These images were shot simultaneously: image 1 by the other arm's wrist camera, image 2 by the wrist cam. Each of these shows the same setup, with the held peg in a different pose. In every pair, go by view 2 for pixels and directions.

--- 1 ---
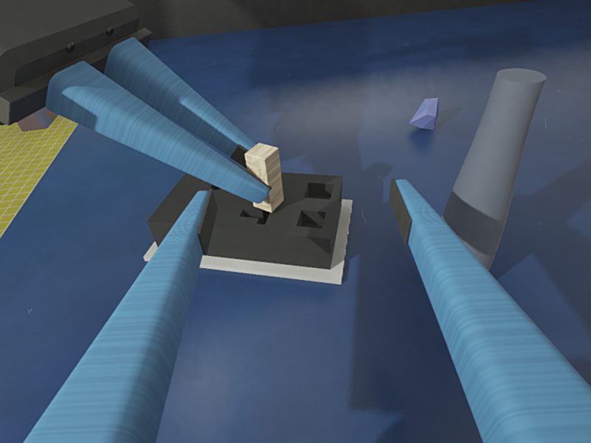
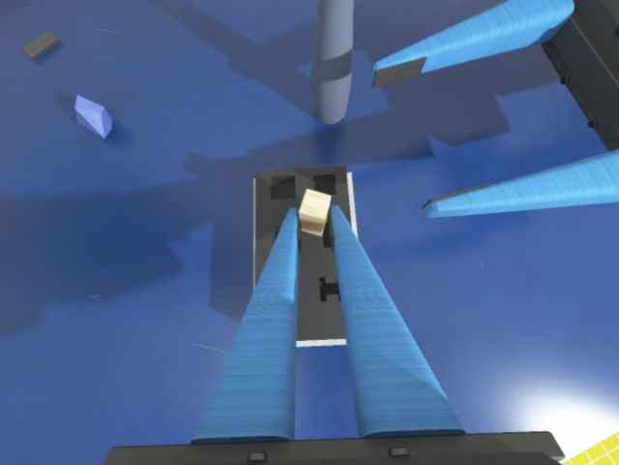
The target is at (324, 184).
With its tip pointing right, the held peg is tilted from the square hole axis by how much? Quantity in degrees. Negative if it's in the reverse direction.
-1

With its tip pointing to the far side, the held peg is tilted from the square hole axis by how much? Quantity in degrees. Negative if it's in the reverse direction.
0

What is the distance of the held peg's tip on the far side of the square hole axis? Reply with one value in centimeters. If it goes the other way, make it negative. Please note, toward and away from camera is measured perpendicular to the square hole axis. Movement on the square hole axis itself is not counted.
-3.11

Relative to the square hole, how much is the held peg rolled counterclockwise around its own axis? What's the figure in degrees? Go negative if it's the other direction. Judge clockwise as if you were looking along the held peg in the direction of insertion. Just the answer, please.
-20

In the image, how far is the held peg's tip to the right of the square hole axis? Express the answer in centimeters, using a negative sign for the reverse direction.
-0.74

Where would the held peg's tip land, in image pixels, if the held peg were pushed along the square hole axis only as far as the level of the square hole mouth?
(314, 224)

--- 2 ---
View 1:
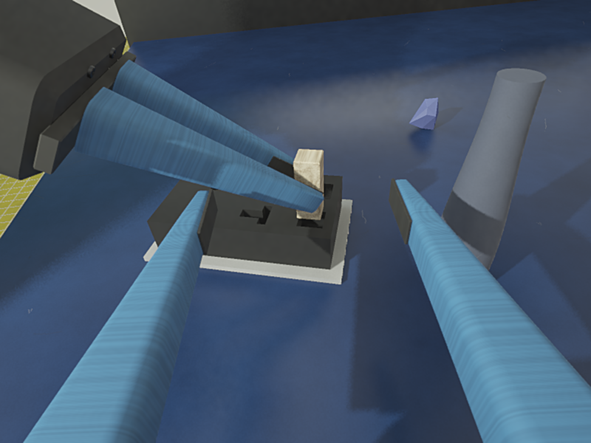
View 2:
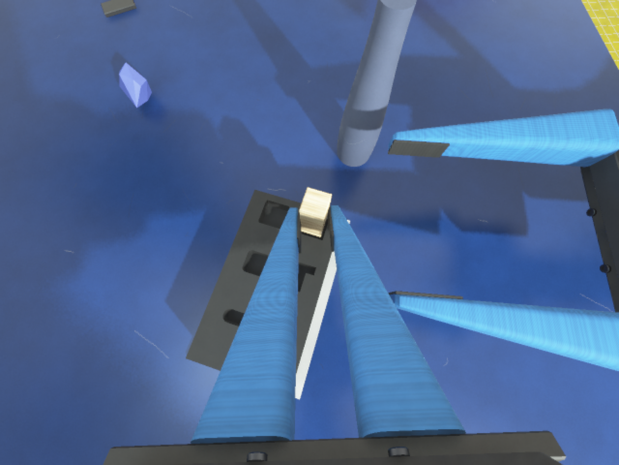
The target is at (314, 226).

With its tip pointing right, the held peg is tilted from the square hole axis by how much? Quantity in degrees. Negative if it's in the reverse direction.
0

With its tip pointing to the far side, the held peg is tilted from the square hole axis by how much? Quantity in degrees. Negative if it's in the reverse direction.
0

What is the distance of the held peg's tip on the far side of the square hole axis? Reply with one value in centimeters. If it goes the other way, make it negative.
-0.03

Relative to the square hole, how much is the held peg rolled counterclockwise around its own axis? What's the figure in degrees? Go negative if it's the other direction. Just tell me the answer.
0

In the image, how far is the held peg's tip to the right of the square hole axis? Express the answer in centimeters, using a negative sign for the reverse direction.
-0.10

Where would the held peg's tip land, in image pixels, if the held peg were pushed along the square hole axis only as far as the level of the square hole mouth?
(313, 226)

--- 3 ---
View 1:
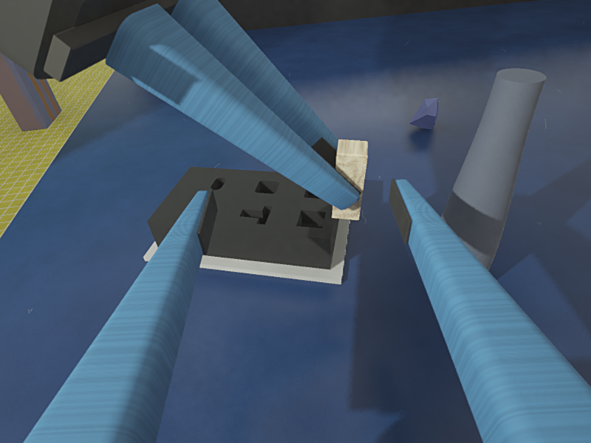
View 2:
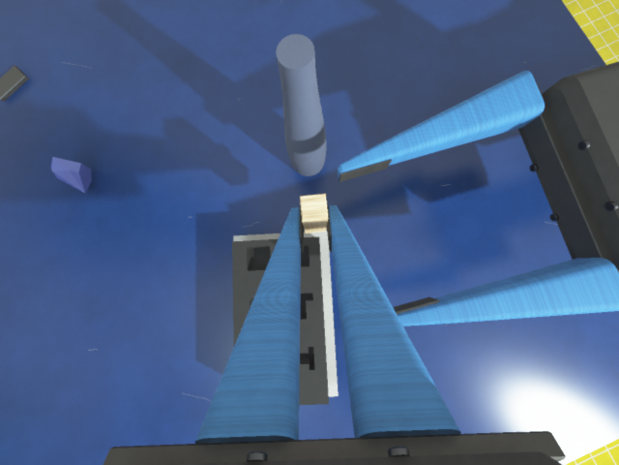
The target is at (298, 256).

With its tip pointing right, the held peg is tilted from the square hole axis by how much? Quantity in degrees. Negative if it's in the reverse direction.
-1

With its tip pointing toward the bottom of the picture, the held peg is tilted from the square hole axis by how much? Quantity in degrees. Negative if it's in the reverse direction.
3

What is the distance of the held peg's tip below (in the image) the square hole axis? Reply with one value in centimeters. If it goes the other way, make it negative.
-2.34

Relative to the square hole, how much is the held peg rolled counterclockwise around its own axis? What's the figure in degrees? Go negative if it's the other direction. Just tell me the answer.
3

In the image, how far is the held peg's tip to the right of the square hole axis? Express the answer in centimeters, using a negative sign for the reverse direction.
1.30

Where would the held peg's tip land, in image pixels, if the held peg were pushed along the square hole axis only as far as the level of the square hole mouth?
(315, 226)

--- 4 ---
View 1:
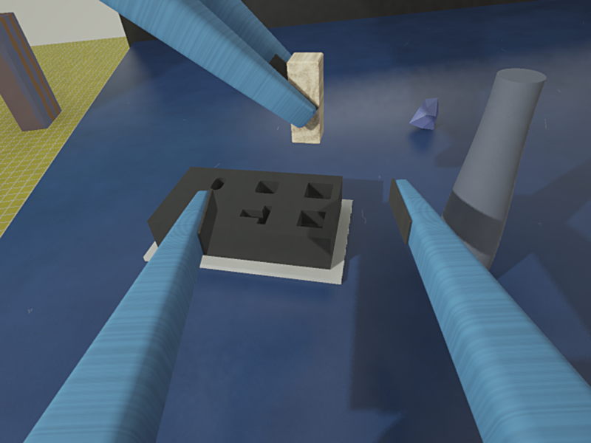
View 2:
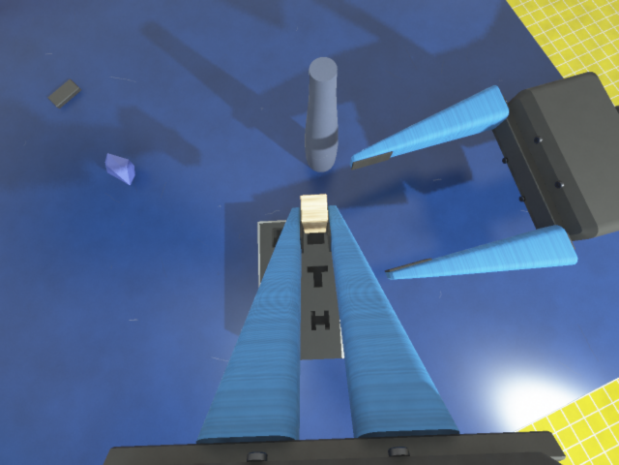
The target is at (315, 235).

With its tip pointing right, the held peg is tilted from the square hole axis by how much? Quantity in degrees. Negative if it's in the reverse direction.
0

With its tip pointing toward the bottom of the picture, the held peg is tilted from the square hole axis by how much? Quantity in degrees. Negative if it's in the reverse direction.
0

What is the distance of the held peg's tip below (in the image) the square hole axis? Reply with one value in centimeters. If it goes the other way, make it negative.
0.00

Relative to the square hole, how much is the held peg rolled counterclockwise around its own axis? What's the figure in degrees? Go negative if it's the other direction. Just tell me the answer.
0

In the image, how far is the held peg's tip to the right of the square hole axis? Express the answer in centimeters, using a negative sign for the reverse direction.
0.00

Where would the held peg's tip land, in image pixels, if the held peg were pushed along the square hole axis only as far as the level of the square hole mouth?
(315, 235)
